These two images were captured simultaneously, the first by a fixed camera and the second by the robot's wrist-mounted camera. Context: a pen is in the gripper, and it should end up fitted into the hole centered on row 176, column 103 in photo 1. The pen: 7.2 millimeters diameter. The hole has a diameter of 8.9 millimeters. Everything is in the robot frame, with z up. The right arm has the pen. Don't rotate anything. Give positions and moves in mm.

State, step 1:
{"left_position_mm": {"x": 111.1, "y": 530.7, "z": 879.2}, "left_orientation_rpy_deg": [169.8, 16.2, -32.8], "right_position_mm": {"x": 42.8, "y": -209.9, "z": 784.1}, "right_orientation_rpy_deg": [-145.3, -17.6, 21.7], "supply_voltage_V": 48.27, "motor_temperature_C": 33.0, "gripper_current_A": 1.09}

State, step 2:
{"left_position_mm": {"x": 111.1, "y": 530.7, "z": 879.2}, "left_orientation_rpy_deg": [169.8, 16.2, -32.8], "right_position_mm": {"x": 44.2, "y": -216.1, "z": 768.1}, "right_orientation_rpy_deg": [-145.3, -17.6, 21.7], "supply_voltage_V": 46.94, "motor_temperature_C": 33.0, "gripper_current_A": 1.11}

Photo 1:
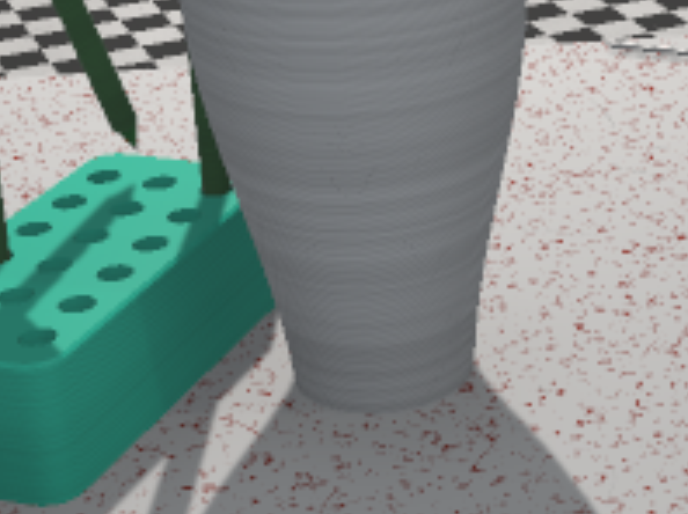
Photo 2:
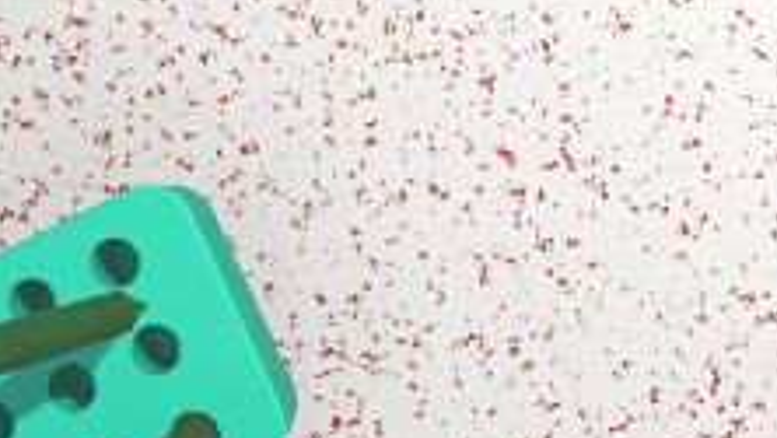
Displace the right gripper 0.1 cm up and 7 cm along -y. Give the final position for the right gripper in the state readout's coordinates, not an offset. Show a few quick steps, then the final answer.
Now at {"x": 44.2, "y": -216.1, "z": 768.1}
Move by {"x": 0.0, "y": -70.0, "z": 1.0}
x: 44.2 + 0.0 = 44.2
y: -216.1 - 70.0 = -286.1
z: 768.1 + 1.0 = 769.1
Answer: {"x": 44.2, "y": -286.1, "z": 769.1}
